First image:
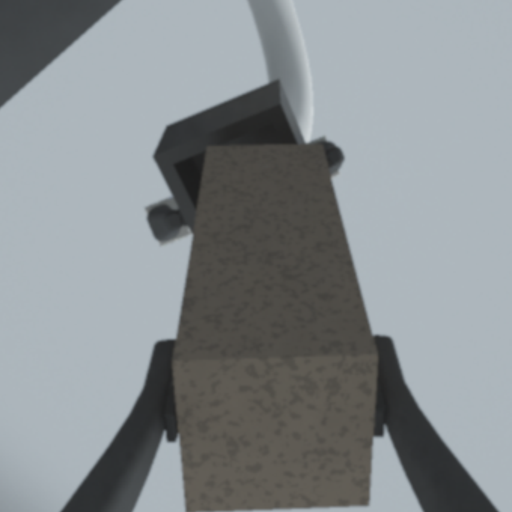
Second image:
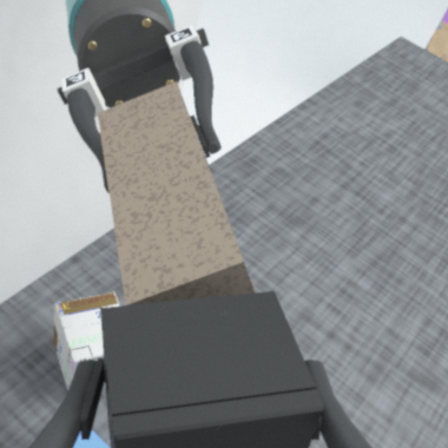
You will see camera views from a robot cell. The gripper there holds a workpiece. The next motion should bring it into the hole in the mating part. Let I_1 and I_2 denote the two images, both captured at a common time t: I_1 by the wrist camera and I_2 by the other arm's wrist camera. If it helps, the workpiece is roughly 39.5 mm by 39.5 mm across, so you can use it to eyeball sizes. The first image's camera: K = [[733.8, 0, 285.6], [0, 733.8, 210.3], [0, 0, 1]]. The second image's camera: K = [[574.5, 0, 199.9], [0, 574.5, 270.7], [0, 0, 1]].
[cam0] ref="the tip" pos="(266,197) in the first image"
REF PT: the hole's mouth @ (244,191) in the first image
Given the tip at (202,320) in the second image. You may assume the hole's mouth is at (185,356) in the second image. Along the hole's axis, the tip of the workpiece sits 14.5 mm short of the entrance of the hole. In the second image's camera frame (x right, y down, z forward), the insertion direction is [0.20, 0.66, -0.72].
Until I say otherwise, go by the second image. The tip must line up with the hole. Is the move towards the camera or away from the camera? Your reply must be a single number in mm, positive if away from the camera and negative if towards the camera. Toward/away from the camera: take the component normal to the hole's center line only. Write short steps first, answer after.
The second image: tip at (202,320), hole at (185,356)
The first image: tip at (266,197), hole at (244,191)
Let g be the gap along the axis, d the offset away from the second image's camera, and s the offset to the right in the second image
s ≈ 8.5 mm
In the second image it looks 10.5 mm out along the axis: 0.78 g - 0.62 d + 0.02 s = 10.5
In the first image it looks 1.8 mm out along the axis: 0.36 g - 0.9 d - 0.23 s = 1.8
Solving: g = 14.6 mm, d = 1.6 mm
Answer: -1.6

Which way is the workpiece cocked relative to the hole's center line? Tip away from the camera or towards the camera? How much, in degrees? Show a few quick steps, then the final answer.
Tip at (202,320)
50 mm back along its center line: (177,225)
If it were straight, that would be at (176,229)
The difference has a component of 3.8 px towards the camera
At about 1.96 px/mm, that's 3.8 / 1.96 = 1.9 mm
Its back end leans asin(1.9 / 50) = 2° that way, so its tip points away from the camera
Answer: away, 2°

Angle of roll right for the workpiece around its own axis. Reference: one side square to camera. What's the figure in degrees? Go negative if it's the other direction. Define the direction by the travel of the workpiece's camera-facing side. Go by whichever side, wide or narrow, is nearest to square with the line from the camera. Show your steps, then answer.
Across its tip, its midline runs from (148,339) to (258,299)
Square to the camera, that would run from (146,335) to (259,304)
So it's rolled about 8° left
Answer: -8

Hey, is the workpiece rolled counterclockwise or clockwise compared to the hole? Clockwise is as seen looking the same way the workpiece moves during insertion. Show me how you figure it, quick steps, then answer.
Across its tip, its midline runs from (148,339) to (258,299)
Matched to the hole, that would run from (144,326) to (258,314)
So it's rolled about 22° clockwise
Answer: clockwise

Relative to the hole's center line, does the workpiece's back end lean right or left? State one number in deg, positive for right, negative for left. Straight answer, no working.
+1

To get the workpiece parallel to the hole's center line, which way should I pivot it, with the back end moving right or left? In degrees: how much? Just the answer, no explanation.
left, 1°

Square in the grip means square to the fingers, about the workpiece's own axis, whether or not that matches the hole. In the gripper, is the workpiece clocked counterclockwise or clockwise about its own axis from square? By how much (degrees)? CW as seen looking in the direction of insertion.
0°
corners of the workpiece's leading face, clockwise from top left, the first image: (207,146), (322,143), (321,245), (212,248)
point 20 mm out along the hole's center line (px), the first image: (242,211)
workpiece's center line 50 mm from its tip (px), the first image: (269,266)
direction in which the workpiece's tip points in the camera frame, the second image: [0.20, 0.69, -0.70]
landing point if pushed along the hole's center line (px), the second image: (212,352)
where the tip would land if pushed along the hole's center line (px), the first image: (266,183)

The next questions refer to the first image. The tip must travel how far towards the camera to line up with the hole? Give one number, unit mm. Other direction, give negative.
-3.4

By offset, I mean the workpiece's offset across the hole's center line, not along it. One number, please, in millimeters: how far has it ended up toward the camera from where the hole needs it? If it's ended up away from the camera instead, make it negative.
+3.4 mm
